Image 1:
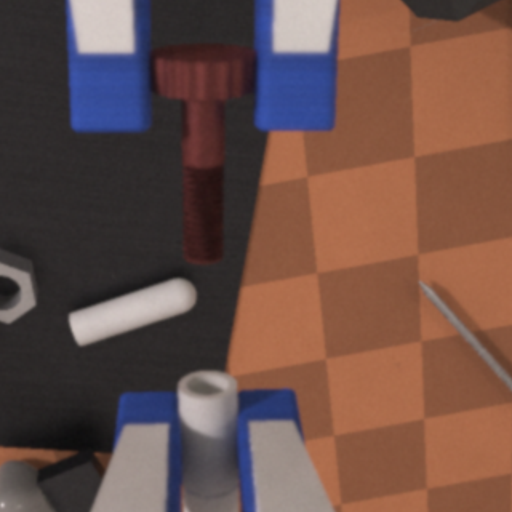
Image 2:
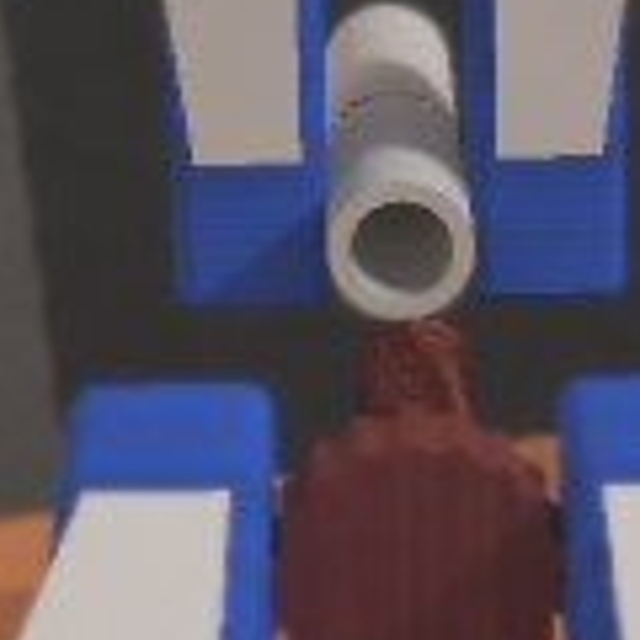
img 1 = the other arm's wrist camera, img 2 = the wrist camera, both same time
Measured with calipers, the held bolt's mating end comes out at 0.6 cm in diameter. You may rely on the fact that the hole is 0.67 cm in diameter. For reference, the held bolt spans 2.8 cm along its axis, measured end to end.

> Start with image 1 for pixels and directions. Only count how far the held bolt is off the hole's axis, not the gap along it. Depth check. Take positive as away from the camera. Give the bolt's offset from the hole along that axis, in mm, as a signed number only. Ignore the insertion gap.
-1.5
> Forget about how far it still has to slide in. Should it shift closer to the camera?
No
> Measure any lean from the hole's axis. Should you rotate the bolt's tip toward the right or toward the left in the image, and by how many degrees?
Toward the right, 2°
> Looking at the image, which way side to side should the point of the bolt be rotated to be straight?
Right
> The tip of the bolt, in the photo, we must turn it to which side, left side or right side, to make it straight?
right
